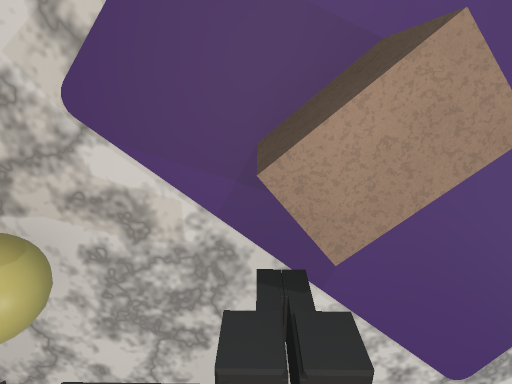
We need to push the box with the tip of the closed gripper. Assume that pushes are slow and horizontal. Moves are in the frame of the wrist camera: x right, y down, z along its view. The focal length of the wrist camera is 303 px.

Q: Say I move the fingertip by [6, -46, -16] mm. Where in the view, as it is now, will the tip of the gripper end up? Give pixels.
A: [299, 186]

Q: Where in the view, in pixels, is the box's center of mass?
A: [362, 139]

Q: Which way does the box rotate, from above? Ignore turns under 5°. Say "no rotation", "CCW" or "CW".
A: CW

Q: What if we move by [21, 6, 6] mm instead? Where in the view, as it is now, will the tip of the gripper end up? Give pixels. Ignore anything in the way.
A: [325, 298]

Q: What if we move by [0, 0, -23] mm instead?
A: [285, 311]

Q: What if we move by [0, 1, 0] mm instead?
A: [280, 292]

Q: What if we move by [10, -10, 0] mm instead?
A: [303, 267]

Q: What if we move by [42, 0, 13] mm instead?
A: [365, 282]

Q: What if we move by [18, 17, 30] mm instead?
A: [308, 305]

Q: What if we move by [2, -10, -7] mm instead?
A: [285, 272]

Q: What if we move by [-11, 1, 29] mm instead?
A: [255, 275]
